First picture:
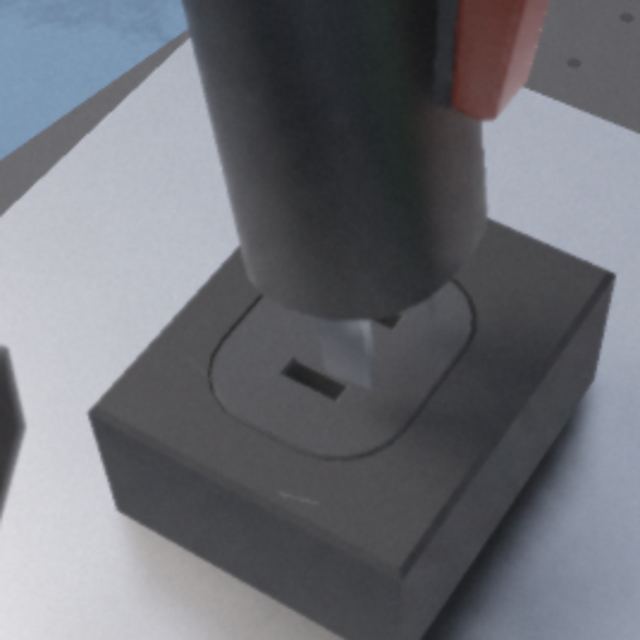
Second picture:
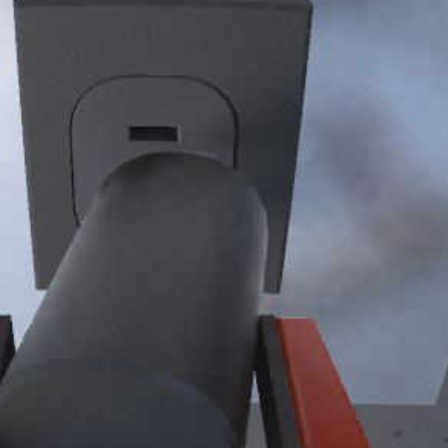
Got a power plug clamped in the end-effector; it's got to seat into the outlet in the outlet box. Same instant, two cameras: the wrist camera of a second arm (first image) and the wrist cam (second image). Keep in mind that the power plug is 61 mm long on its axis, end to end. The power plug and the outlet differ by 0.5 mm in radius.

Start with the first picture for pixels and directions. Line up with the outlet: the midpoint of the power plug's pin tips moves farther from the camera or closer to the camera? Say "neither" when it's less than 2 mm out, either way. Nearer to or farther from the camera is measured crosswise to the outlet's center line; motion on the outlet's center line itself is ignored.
farther

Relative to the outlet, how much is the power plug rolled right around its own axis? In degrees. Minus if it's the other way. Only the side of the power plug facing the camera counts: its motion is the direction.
0

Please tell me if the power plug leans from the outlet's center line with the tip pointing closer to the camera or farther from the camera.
closer

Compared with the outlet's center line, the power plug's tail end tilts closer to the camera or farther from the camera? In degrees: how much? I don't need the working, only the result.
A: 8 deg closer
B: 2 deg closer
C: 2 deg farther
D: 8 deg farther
D

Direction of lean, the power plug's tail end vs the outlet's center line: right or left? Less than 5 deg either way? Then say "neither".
left

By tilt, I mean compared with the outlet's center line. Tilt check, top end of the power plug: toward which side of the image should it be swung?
Right
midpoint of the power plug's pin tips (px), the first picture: (382, 344)
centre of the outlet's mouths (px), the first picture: (344, 343)
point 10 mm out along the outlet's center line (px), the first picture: (342, 288)
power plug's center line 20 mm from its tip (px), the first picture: (361, 206)
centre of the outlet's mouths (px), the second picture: (153, 171)
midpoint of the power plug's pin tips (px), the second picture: (193, 192)
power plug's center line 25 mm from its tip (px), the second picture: (169, 276)
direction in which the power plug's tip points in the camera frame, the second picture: [0.18, -0.62, 0.76]
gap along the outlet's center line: 0.5 cm
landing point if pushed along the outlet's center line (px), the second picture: (192, 178)
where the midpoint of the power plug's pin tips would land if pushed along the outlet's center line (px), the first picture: (382, 370)

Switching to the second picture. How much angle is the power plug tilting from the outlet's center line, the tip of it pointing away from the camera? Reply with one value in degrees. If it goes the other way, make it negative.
+4

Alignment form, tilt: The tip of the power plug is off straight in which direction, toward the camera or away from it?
The tip is off straight by 4° away from the camera.
